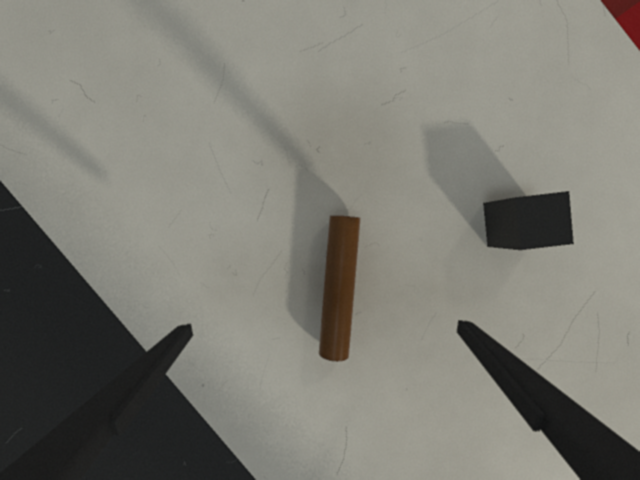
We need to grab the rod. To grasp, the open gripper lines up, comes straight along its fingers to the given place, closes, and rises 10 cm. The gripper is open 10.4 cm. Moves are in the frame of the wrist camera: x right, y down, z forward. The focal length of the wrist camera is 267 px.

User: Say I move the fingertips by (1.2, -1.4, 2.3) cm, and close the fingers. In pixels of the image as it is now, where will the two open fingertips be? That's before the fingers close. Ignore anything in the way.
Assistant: (239, 284) and (456, 280)

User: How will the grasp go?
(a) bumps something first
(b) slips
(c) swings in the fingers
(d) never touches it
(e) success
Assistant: d

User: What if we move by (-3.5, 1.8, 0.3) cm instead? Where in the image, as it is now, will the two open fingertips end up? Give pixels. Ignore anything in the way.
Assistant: (110, 370) and (366, 367)

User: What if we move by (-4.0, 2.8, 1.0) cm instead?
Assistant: (112, 386) and (352, 383)

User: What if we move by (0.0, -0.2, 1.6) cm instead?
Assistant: (208, 313) and (438, 310)

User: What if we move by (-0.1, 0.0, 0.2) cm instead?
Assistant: (193, 328) and (451, 324)
